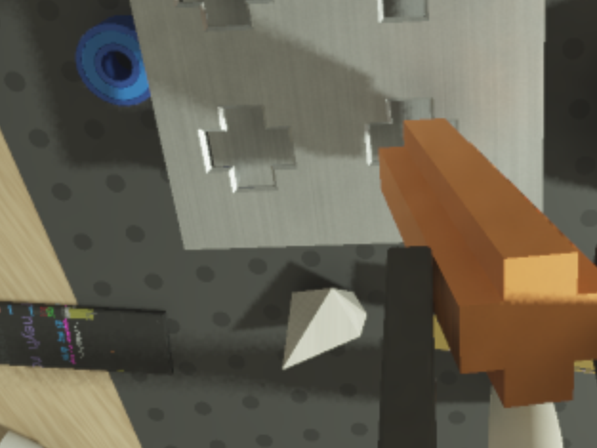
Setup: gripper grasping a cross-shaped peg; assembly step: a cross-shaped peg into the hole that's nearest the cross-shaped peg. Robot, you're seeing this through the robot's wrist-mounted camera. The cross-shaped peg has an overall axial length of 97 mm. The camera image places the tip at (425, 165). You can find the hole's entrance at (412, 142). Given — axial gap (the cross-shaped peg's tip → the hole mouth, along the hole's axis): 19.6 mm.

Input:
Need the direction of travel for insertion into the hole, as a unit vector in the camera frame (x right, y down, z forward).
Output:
[0.03, -0.48, 0.88]
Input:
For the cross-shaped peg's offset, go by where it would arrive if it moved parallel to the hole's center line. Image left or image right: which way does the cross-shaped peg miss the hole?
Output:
Image right
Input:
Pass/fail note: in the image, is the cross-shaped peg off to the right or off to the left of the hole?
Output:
Off to the right
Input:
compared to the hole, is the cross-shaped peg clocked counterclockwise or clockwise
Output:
clockwise
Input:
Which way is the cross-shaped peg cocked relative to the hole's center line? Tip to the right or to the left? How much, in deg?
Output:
11 deg left
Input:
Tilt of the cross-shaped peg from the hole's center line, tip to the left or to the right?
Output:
Left
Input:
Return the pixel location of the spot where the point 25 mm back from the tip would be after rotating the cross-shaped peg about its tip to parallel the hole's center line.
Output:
(421, 209)
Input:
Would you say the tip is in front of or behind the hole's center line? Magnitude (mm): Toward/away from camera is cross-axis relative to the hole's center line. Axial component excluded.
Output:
2.3 mm in front
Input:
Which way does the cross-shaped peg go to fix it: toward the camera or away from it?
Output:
Away from the camera, 2.3 mm.
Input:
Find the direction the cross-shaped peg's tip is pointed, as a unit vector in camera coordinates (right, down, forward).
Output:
[-0.17, -0.34, 0.93]
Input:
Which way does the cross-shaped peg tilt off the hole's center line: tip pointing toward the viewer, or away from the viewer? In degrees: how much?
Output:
10 deg away
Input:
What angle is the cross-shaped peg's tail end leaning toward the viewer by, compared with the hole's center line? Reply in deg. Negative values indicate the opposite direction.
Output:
10
